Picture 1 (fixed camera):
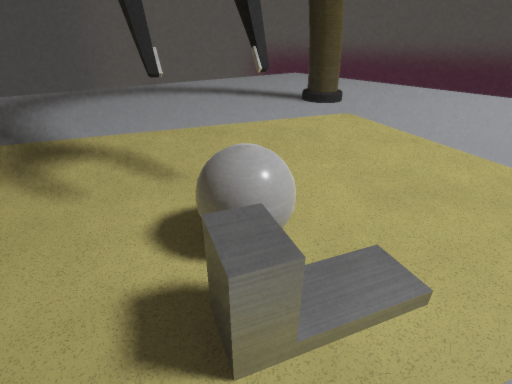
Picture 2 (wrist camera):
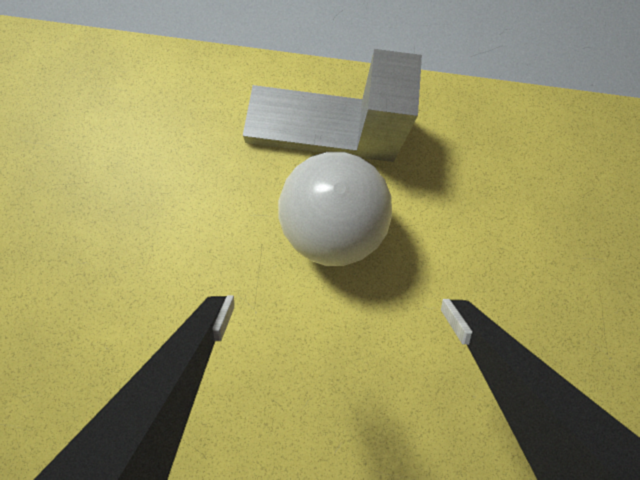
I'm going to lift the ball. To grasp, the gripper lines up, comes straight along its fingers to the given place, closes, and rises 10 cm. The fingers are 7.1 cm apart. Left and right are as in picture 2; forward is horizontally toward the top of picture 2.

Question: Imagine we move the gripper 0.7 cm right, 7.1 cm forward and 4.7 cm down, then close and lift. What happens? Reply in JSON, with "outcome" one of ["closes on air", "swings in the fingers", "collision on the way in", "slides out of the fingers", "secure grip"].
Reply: {"outcome": "slides out of the fingers"}

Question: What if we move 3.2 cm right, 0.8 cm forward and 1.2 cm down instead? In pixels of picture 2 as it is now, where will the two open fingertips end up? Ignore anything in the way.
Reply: (327, 282) and (510, 285)

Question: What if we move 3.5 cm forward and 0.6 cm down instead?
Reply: (243, 209) and (428, 213)
